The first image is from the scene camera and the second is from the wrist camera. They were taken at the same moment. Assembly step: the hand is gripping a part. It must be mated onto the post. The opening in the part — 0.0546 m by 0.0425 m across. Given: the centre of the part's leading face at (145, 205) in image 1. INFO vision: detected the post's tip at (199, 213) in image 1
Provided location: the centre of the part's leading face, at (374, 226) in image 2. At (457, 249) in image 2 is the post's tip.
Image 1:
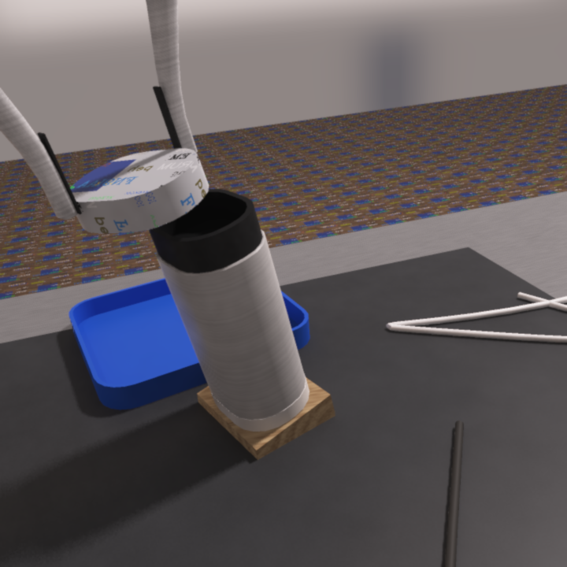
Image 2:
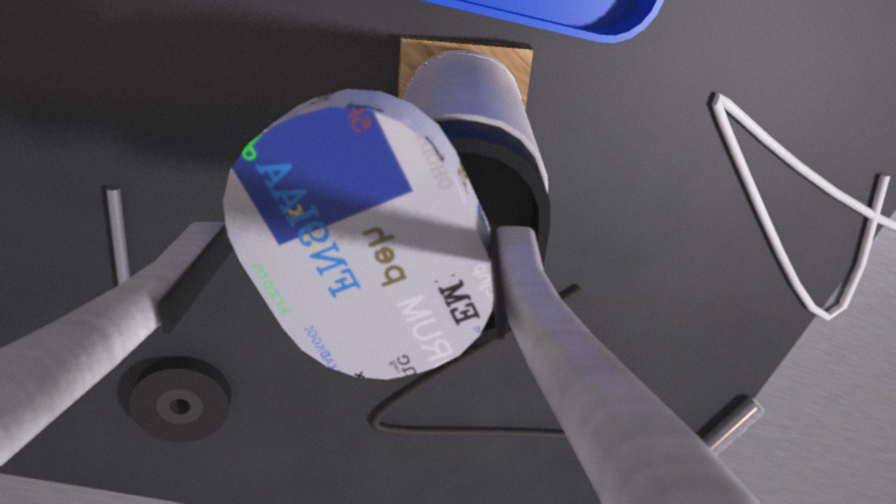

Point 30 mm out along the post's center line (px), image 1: (176, 147)
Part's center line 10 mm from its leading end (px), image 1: (135, 183)
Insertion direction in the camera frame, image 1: [0.23, 0.82, 0.52]
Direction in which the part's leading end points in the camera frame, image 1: [0.26, 0.80, 0.54]
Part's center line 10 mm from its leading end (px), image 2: (365, 246)
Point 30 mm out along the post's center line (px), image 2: (455, 319)
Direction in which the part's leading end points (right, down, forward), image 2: [0.07, -0.44, 0.90]
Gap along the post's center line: 10 mm
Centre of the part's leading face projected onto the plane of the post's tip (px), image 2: (379, 207)
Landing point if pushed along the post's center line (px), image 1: (153, 226)
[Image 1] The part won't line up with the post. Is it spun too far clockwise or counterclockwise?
It's spun 28.9° too far counterclockwise.
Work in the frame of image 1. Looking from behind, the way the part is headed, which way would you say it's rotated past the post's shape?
Counterclockwise.
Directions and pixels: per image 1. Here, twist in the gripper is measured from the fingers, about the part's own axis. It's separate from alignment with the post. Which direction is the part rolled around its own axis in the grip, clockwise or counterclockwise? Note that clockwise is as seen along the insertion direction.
Counterclockwise
